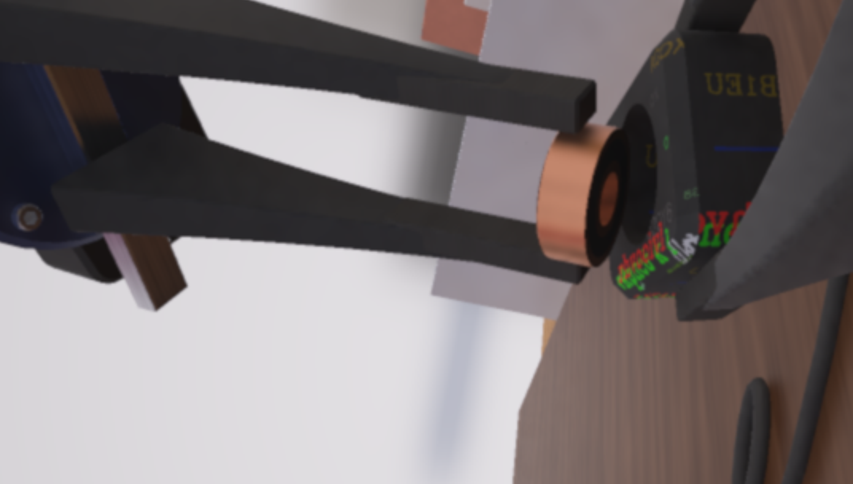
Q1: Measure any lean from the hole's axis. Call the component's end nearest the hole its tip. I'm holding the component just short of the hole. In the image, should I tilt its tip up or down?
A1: Up
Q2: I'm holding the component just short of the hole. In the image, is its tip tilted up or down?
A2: Down
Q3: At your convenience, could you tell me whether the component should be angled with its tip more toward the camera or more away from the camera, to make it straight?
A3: Away
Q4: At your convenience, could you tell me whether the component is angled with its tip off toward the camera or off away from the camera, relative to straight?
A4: Toward
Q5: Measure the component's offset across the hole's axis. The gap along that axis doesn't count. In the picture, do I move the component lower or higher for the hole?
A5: Move it higher in the picture.
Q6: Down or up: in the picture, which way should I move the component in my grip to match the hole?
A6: up
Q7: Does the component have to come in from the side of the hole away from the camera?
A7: No
